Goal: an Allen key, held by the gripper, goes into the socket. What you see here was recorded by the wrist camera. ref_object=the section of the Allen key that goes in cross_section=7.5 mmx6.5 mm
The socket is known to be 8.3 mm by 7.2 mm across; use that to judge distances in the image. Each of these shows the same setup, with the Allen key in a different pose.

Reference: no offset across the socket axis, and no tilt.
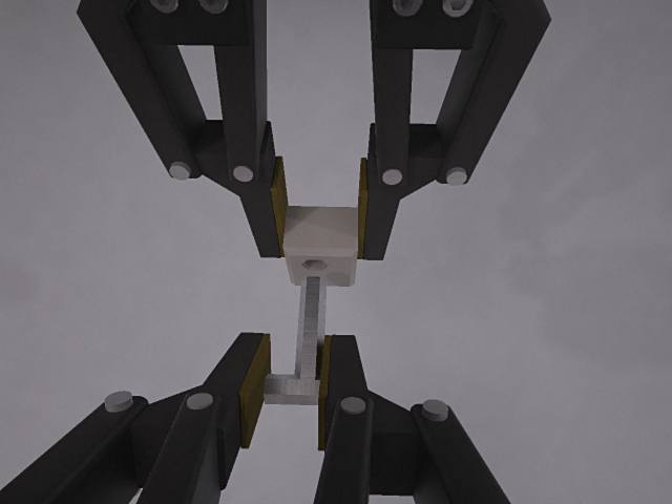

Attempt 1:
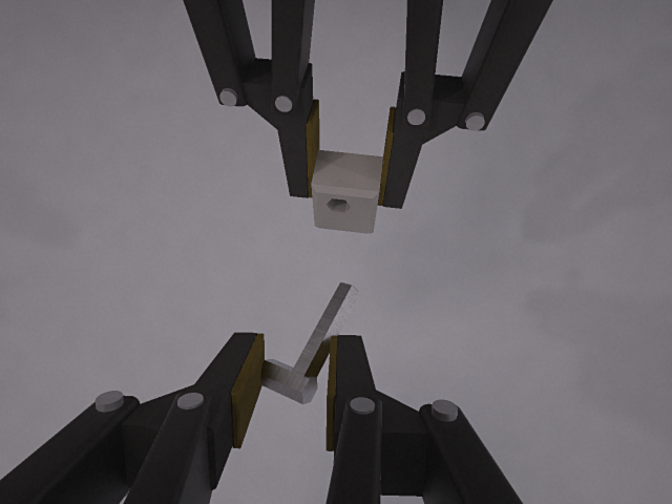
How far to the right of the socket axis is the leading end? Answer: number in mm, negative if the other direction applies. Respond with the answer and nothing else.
+7.1

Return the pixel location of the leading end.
[349, 288]

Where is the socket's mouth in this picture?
[338, 205]

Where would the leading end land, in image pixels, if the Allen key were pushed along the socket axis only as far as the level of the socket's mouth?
[360, 208]

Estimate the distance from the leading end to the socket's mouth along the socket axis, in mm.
28.6 mm

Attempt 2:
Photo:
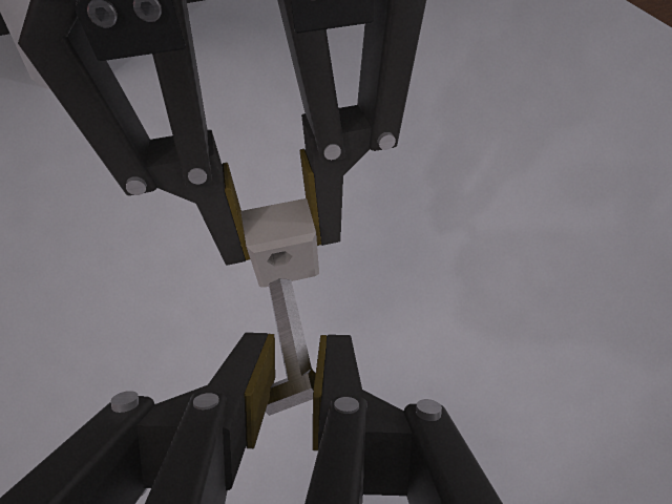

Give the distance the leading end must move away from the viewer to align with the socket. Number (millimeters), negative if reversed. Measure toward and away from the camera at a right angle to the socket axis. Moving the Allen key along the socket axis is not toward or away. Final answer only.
+3.3

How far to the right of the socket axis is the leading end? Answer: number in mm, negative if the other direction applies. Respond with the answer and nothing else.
-1.5

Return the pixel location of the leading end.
[279, 283]

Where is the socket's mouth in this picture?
[279, 258]

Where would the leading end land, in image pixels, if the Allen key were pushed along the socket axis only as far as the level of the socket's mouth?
[273, 254]

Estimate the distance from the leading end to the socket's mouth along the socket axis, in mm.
10.9 mm

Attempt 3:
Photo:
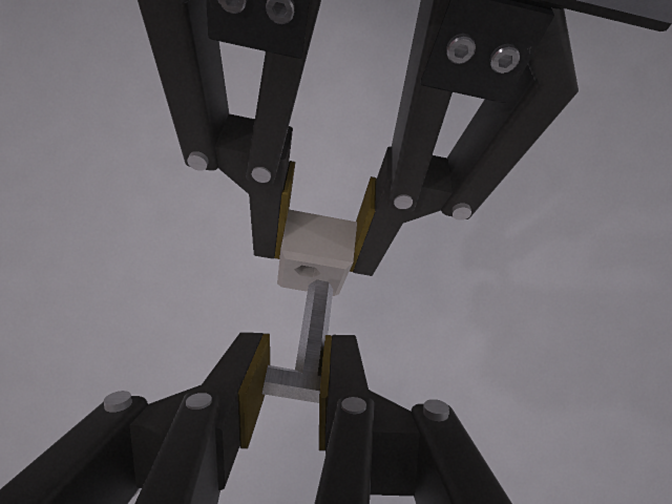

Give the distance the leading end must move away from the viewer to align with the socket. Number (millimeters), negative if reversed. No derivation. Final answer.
-0.1

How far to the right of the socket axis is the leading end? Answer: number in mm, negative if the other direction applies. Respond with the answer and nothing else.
+4.7

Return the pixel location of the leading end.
[321, 285]

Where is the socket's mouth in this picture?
[307, 271]

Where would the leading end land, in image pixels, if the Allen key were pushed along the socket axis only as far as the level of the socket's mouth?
[322, 274]

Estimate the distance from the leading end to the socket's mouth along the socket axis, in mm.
3.9 mm

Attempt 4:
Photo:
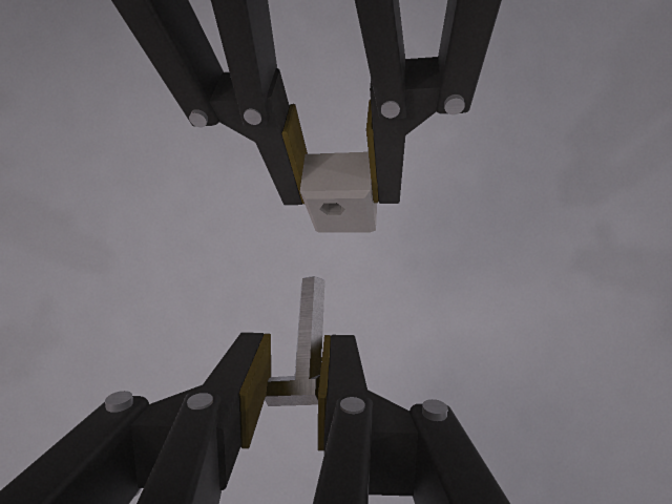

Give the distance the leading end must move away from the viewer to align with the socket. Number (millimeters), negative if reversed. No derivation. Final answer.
-1.9

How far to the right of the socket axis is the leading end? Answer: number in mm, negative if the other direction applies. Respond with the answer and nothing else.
-3.5

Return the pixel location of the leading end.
[313, 280]

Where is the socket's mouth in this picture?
[332, 209]

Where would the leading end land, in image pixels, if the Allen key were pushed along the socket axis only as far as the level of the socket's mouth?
[320, 211]

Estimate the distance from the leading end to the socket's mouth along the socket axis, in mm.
23.9 mm
